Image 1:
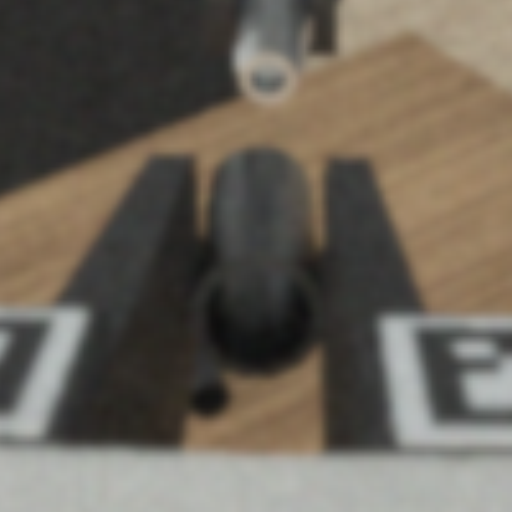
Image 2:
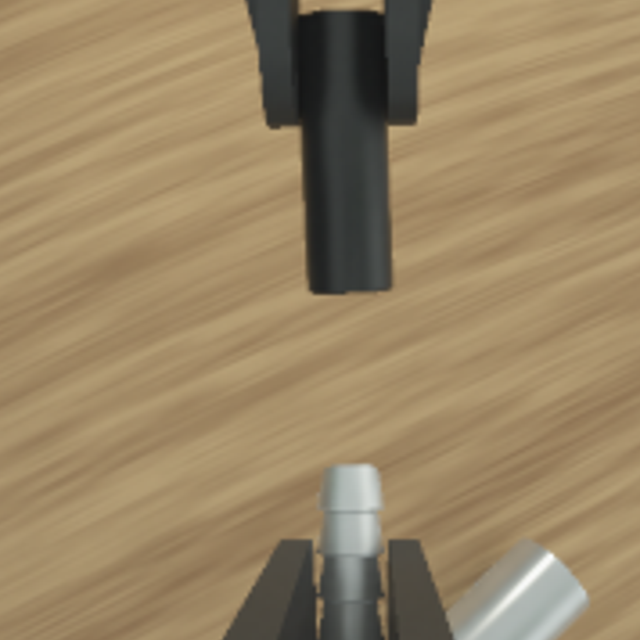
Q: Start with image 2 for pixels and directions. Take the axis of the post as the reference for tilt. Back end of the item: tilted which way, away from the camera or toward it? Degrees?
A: Toward the camera, 15°
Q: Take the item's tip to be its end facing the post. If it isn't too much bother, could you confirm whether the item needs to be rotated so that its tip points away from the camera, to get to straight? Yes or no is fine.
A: No
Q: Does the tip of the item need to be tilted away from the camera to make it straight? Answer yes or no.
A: no
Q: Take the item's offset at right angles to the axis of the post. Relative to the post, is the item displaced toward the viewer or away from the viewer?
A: Away from the viewer
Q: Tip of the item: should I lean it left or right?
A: Left.
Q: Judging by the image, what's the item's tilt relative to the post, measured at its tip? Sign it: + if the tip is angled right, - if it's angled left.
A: 2°
